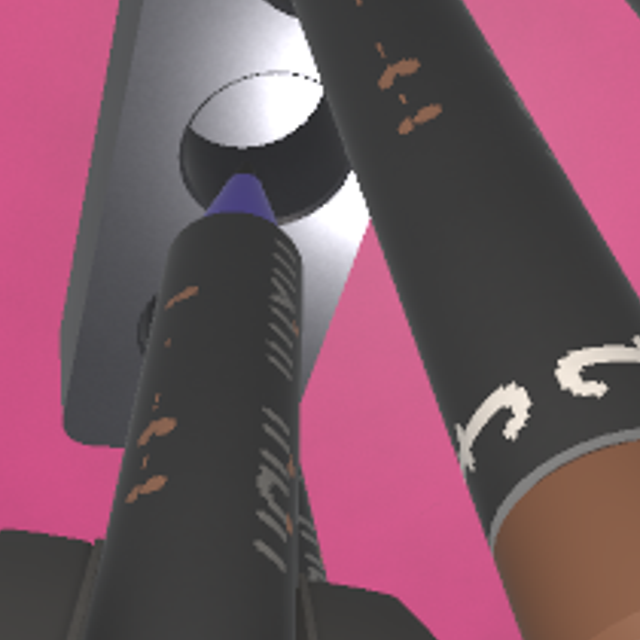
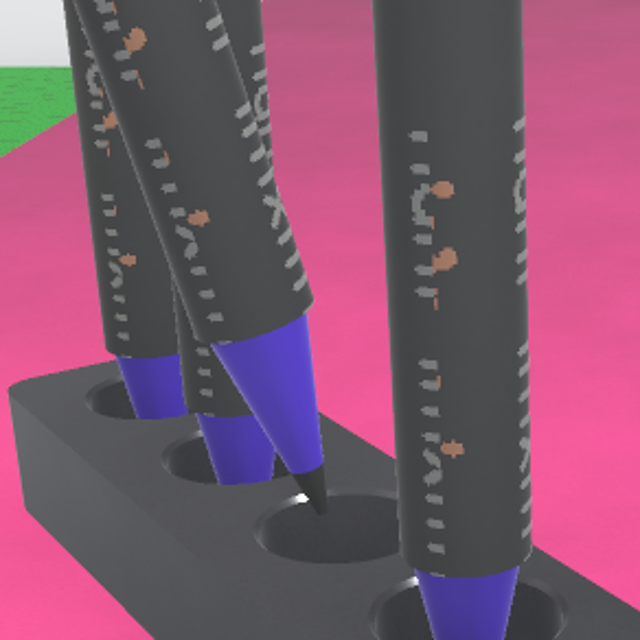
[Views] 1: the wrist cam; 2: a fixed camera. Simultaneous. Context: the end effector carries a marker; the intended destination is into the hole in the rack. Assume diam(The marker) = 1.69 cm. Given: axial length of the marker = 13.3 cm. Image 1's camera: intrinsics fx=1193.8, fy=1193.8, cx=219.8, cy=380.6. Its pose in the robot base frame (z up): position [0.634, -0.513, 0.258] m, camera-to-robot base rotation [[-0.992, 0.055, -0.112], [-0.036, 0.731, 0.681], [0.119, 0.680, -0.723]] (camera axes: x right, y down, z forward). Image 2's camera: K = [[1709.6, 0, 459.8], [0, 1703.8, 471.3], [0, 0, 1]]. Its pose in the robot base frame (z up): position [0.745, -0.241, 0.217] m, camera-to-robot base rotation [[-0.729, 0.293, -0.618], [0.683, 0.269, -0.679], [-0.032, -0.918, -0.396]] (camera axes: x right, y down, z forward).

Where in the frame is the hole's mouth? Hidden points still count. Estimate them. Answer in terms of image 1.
[269, 153]
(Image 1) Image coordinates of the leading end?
[246, 166]
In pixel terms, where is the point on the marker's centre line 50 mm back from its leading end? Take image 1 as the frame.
[223, 362]
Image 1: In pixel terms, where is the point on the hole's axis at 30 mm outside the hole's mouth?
[304, 282]
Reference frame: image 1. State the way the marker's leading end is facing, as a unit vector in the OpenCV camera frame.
[0.07, -0.57, 0.82]
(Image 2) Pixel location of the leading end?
[322, 512]
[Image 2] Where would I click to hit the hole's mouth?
[343, 523]
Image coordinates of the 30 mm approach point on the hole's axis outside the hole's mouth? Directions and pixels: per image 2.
[330, 328]
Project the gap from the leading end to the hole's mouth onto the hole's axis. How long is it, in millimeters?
3.1 mm
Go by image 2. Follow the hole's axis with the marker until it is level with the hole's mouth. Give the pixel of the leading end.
[323, 531]
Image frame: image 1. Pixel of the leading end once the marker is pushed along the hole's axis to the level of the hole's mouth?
[243, 154]
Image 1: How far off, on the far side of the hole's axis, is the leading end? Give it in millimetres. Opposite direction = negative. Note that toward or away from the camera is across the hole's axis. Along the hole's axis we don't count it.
-1.0
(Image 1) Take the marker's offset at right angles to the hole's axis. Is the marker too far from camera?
No
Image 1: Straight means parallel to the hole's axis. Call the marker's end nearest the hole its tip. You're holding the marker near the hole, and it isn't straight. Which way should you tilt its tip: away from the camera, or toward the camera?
toward
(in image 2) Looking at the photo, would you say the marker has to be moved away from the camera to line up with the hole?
Yes
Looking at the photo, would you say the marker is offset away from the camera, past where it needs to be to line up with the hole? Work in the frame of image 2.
No
